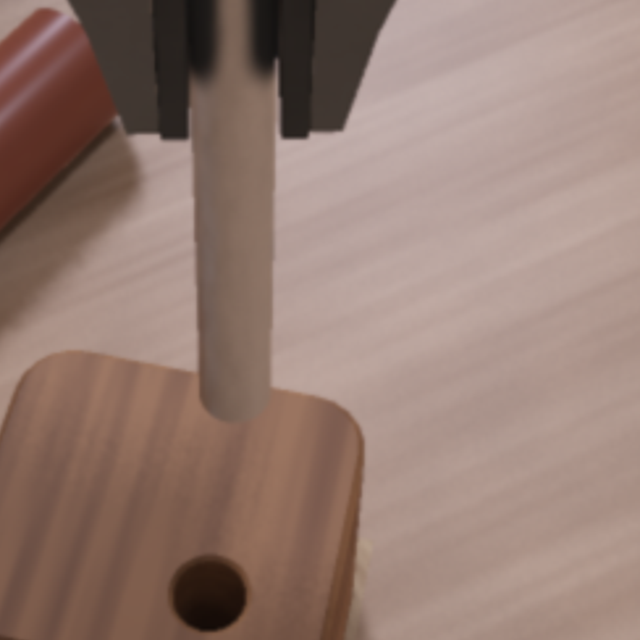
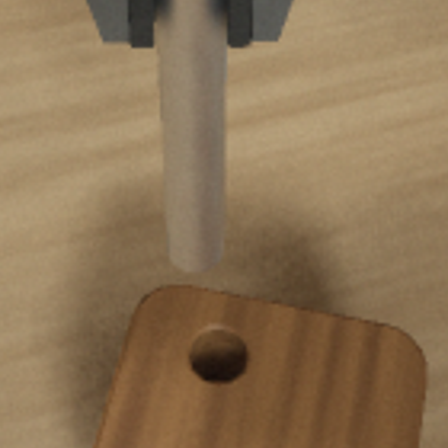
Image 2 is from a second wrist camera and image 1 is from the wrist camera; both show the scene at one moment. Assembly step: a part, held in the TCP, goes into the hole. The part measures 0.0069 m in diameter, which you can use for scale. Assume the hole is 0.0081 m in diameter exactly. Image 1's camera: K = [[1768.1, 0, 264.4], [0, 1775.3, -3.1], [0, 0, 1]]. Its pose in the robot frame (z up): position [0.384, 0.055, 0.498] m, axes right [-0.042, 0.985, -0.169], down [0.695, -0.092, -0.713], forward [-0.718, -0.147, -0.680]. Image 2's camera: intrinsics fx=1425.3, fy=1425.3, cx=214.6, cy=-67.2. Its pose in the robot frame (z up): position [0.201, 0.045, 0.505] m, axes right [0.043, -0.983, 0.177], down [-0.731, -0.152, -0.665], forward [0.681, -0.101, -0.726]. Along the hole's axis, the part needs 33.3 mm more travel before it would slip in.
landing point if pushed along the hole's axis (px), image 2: (197, 382)
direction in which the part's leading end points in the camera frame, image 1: [-0.01, 0.73, 0.69]
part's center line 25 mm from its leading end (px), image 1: (234, 227)
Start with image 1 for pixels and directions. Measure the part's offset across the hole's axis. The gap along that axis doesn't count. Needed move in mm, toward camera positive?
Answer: 4 mm
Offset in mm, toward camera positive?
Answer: -4 mm
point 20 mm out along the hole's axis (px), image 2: (219, 276)
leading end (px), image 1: (235, 394)
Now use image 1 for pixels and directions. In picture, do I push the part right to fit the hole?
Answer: No
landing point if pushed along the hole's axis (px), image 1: (237, 557)
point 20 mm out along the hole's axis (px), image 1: (206, 502)
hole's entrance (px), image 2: (218, 354)
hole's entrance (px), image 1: (209, 594)
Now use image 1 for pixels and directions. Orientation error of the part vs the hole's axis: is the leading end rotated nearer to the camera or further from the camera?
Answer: nearer
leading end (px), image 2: (195, 248)
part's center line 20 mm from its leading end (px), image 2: (194, 154)
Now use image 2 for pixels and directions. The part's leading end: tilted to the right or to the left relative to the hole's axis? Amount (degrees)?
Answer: 0 degrees
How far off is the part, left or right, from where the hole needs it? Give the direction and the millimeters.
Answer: 3 mm left
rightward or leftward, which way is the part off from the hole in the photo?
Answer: leftward
